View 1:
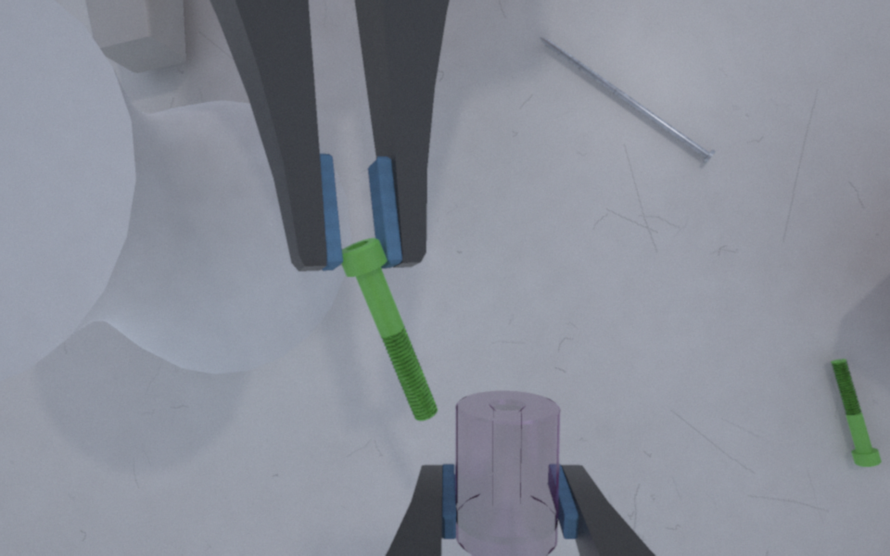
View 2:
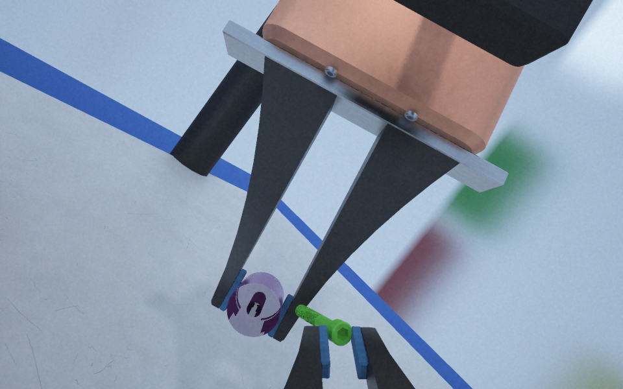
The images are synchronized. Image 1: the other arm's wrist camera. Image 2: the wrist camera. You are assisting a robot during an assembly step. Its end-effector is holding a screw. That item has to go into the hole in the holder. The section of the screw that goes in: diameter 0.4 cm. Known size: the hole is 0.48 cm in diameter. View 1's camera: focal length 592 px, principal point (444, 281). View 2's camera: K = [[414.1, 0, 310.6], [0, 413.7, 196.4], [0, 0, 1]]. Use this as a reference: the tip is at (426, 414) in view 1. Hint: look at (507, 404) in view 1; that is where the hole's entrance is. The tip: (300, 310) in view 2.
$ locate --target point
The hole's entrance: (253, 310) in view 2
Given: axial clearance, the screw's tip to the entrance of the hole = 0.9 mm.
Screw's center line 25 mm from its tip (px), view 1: (366, 268)
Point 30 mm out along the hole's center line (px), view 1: (509, 224)
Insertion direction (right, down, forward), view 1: [0.00, 0.99, 0.10]
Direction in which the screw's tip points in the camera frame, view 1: [0.33, 0.90, 0.29]
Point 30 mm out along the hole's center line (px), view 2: (239, 340)
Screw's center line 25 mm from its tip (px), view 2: (336, 330)
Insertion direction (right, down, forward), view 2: [-0.02, 0.02, 1.00]
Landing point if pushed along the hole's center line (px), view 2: (300, 309)
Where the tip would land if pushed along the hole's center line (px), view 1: (426, 419)

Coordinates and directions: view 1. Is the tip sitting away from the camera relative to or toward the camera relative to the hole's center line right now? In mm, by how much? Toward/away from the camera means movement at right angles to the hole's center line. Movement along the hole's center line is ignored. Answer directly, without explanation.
Toward, 7.9 mm

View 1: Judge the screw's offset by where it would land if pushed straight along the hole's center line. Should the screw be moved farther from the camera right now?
Yes

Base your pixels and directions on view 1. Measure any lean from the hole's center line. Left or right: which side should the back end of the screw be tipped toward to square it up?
Right

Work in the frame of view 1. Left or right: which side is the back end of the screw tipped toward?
Left

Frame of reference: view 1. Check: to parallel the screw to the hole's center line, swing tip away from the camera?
No

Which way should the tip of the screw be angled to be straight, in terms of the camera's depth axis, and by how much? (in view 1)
Toward the camera, 13°

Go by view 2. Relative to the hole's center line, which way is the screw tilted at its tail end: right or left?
Right

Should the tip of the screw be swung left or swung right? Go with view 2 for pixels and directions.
It should be swung right.
